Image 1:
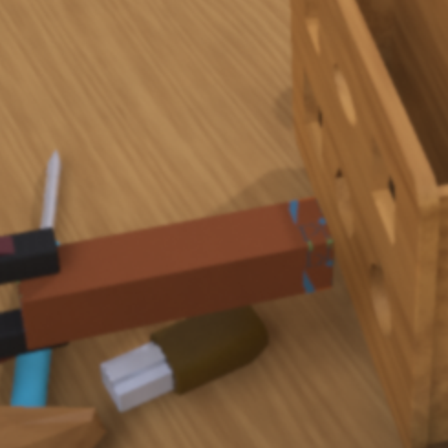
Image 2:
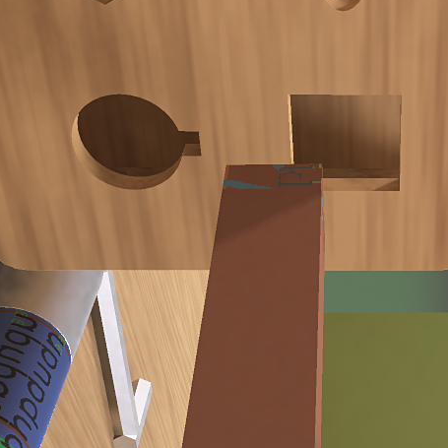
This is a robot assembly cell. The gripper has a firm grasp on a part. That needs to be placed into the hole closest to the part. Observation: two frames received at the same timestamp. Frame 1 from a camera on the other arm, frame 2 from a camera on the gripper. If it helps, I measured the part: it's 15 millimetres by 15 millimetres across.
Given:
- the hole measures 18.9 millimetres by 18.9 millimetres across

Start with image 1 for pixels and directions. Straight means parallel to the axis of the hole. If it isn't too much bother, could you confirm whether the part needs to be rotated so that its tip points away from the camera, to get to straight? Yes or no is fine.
No
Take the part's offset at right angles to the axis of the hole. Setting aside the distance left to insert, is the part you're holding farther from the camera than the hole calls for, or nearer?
Farther
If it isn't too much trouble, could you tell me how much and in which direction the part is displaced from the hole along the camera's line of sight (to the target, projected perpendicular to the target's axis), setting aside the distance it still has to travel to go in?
6 mm away from the camera
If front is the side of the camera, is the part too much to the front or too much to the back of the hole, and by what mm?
Too much to the back, 6 mm.
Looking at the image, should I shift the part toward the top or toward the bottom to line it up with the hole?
Shift it toward the top of the image.
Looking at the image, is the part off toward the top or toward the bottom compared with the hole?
It's off toward the bottom of the image.
